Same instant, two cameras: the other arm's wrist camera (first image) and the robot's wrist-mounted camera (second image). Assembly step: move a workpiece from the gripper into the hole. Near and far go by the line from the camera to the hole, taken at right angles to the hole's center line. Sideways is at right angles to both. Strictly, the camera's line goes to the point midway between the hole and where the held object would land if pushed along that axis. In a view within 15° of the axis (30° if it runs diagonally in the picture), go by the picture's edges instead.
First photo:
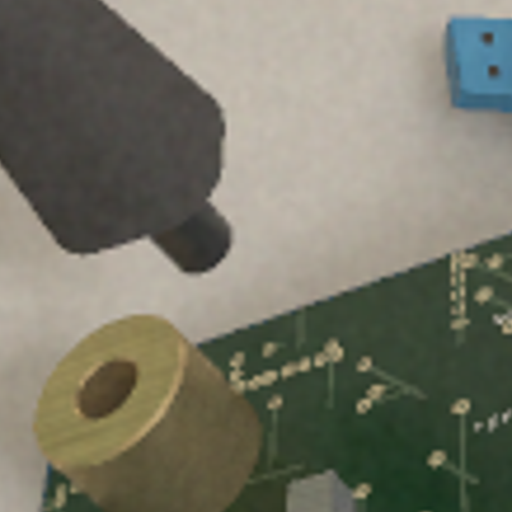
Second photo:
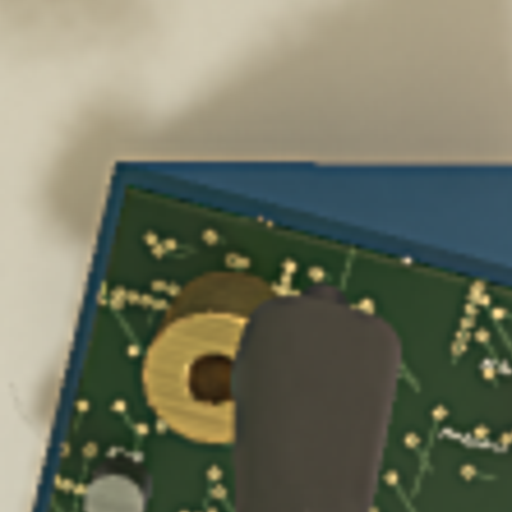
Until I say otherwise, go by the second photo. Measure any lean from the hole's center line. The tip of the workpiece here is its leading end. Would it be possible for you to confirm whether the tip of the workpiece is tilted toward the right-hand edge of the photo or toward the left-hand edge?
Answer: It is tilted toward the left-hand edge.
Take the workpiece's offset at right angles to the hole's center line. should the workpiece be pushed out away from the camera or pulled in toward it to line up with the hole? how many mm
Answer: pushed out away from the camera, 12.4 mm
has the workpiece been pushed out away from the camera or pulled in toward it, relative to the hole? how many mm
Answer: pulled in toward the camera, 12.4 mm
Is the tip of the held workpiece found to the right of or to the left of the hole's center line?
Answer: right
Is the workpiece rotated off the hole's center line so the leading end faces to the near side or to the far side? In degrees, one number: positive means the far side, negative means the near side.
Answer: -6
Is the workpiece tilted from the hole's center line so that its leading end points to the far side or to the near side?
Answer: near side
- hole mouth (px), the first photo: [105, 386]
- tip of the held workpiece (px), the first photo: [204, 247]
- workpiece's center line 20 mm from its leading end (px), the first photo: [85, 116]
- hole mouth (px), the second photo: [214, 380]
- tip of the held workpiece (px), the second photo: [321, 307]
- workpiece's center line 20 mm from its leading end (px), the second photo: [312, 410]
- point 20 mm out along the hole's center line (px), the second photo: [182, 471]
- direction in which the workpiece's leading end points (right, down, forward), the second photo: [-0.02, -0.33, 0.94]
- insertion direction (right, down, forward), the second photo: [0.02, -0.22, 0.98]
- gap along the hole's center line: 0.5 mm
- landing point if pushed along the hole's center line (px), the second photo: [321, 305]
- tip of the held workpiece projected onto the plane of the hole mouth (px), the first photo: [207, 250]
